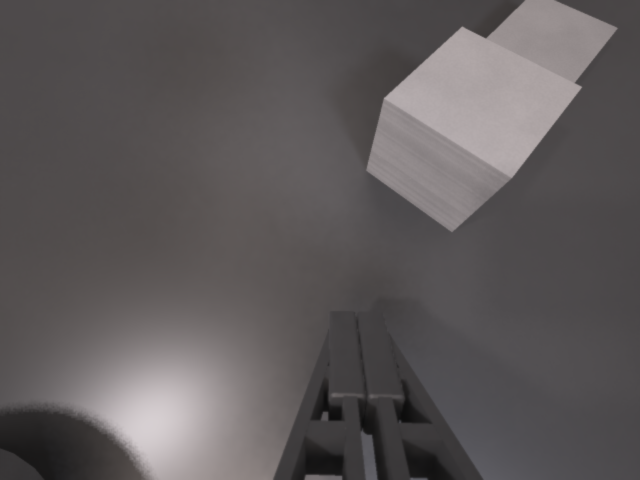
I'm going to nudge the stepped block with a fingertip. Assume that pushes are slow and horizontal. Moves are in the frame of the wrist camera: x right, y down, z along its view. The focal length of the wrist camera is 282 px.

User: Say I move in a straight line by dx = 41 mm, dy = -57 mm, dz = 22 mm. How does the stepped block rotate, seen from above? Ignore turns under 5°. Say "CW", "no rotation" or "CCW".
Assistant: no rotation

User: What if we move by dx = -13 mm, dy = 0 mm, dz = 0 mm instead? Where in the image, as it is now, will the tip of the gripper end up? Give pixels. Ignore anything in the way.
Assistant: (311, 328)

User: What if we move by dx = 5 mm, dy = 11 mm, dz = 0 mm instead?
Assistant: (372, 364)

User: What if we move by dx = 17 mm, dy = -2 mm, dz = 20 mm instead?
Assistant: (392, 306)

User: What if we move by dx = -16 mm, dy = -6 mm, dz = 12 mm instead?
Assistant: (305, 301)
